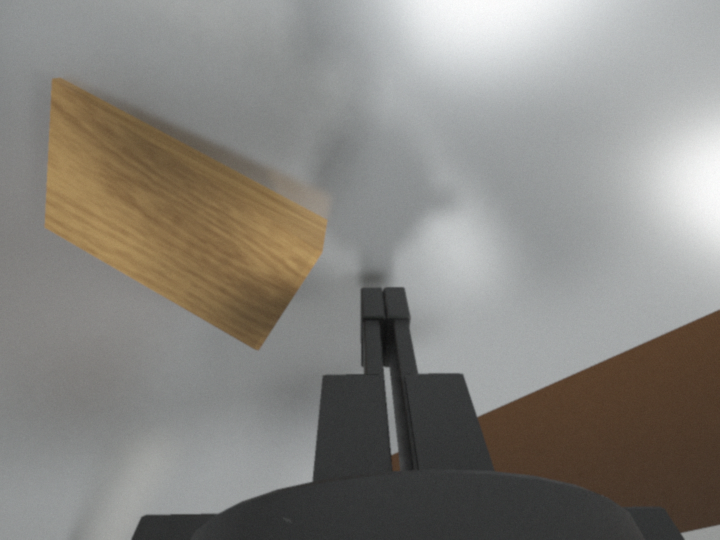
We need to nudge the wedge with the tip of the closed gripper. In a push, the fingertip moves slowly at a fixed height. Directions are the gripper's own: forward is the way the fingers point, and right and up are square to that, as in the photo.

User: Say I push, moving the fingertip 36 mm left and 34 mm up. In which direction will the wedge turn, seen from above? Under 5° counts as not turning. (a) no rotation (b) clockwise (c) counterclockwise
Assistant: c

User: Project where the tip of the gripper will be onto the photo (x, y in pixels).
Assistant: (269, 232)

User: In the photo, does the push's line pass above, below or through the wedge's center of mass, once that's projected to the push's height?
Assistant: Above it
